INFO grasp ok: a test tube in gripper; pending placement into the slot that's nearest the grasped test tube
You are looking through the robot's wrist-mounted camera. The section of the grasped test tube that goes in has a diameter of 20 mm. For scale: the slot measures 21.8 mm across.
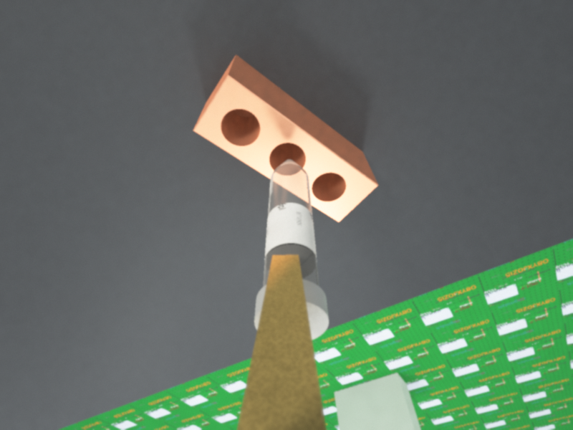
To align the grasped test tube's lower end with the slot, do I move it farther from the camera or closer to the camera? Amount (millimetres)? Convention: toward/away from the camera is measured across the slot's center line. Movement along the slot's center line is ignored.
farther, 3.8 mm

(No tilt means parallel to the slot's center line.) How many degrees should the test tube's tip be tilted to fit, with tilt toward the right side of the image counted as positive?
-2.0°

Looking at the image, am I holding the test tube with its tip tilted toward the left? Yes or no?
No

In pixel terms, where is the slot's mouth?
[287, 159]

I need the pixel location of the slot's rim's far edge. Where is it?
[288, 175]

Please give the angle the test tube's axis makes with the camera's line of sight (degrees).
29.9°

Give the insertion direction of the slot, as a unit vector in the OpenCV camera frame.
[-0.03, -0.60, 0.80]

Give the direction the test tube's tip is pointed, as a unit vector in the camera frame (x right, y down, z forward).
[0.00, -0.62, 0.78]

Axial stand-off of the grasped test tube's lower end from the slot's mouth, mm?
11.5 mm

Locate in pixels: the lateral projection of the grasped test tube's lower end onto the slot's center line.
[288, 169]

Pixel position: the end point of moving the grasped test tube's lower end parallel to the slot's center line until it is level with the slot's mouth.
[288, 153]
